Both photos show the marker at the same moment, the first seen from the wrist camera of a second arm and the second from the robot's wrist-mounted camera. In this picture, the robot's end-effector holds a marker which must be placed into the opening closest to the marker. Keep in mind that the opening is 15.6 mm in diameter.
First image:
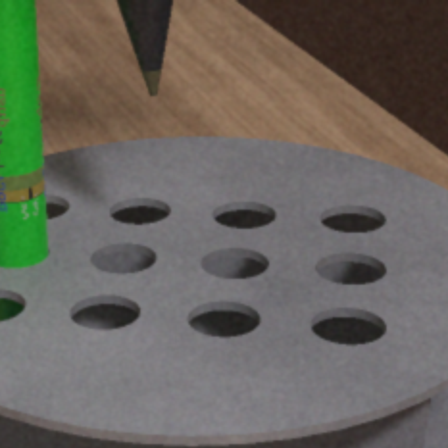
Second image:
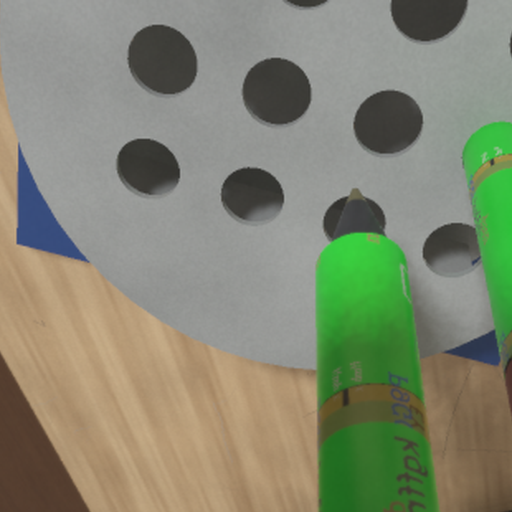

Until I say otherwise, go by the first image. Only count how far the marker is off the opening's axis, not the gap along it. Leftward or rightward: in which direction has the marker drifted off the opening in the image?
Rightward
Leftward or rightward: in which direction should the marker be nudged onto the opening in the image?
Leftward
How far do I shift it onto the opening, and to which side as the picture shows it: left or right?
7 mm to the left
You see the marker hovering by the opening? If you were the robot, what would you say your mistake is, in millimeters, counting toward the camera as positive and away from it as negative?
+3 mm
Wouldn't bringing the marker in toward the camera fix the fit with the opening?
No
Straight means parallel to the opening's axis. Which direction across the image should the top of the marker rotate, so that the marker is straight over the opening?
Right
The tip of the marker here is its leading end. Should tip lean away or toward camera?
away
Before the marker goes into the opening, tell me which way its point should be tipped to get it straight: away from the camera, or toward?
Away
